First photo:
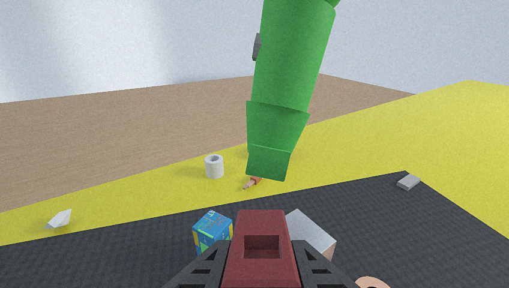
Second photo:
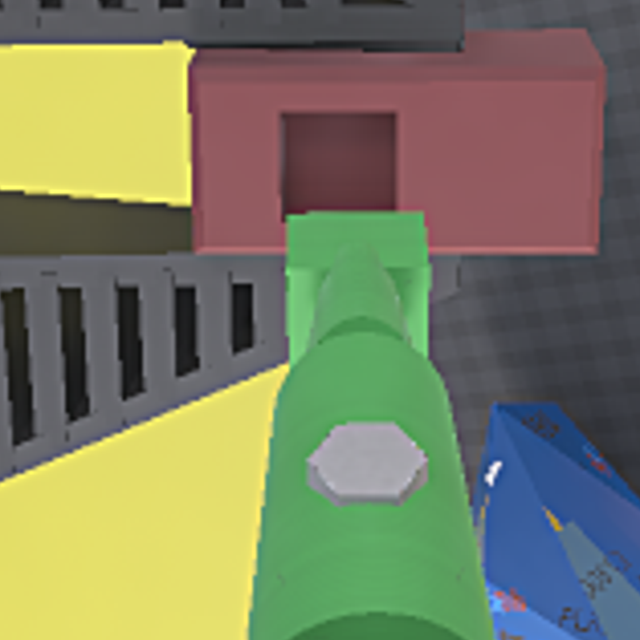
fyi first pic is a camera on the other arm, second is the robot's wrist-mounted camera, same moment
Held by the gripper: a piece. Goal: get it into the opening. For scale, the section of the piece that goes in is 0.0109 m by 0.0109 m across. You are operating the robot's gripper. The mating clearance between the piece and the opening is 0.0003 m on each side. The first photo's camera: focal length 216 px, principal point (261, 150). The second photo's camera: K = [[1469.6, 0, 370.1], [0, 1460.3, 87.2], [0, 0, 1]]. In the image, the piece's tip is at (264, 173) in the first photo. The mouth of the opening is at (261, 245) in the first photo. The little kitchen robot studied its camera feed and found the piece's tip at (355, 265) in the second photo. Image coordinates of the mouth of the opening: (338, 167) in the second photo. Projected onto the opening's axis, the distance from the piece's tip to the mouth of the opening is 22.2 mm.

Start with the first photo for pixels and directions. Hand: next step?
Swing the piece's tail end 12 deg left and 2 deg to the near side, pivoting on its tip. Shift the piece 0.7 mm left and 2.0 mm to the near side. Then guide it straight in.
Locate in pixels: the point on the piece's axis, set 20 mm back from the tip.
(278, 105)
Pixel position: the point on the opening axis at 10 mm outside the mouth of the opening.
(261, 215)
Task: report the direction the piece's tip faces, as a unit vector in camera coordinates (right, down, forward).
[-0.20, 0.97, 0.14]
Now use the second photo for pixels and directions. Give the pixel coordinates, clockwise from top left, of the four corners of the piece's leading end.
(291, 213), (419, 211), (417, 314), (294, 316)
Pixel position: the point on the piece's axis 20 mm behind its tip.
(362, 427)
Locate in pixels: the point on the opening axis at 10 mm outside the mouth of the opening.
(335, 204)
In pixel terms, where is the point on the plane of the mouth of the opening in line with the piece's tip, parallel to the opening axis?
(359, 174)
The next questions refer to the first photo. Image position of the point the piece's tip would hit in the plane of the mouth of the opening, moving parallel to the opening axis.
(264, 242)
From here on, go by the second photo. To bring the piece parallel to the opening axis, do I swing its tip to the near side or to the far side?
far side
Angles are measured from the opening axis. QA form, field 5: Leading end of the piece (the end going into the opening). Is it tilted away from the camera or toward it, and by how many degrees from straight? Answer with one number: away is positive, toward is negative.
-12°
